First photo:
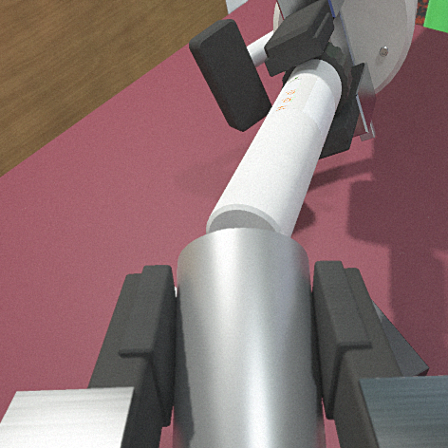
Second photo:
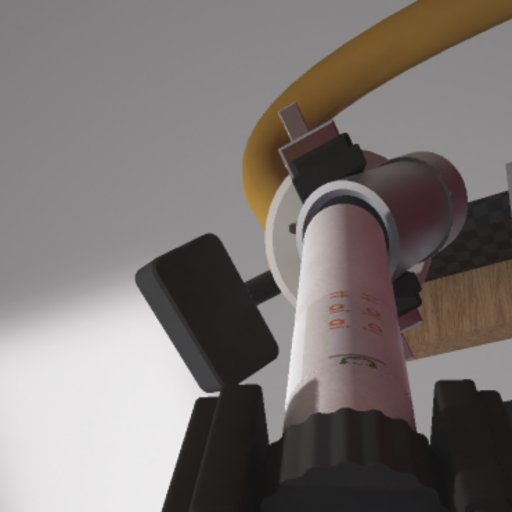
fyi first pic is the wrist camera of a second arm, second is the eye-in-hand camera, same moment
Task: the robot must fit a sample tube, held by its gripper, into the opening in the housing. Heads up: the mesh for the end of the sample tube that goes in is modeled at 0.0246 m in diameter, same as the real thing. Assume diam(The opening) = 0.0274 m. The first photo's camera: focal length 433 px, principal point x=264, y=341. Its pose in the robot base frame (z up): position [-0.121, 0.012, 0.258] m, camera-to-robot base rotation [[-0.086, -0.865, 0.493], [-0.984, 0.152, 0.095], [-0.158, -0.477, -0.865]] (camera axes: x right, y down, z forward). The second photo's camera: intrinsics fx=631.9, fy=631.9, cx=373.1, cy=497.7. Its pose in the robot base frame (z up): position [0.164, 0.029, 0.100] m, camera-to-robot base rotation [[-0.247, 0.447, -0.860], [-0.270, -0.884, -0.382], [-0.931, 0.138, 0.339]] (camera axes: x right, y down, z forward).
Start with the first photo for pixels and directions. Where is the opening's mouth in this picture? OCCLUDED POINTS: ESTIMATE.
x=243, y=266
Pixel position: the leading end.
x=244, y=242
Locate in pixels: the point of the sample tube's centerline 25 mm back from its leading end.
x=265, y=196
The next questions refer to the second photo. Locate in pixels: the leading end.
x=344, y=245
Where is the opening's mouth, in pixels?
x=346, y=243
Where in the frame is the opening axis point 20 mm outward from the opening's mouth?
x=319, y=257
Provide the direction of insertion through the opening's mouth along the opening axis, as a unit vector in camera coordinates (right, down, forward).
[0.36, -0.52, 0.78]
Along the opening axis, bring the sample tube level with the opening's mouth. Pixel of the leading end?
x=358, y=238
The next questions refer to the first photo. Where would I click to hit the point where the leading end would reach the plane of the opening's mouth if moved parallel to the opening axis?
x=245, y=274
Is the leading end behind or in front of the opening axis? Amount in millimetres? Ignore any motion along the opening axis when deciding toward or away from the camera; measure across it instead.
4 mm behind
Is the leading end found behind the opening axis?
yes
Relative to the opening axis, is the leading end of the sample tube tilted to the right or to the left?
left
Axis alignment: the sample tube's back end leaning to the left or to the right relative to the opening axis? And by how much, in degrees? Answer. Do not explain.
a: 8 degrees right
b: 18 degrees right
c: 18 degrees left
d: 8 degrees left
b
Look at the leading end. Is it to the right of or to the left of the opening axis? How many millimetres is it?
0 mm
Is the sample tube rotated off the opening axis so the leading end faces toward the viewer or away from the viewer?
toward
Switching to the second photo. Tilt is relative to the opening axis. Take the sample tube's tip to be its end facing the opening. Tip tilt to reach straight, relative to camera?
18° toward the camera.
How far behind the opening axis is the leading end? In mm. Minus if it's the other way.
-4
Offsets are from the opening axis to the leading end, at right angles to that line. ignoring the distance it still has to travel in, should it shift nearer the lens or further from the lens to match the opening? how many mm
further from the lens, 4 mm
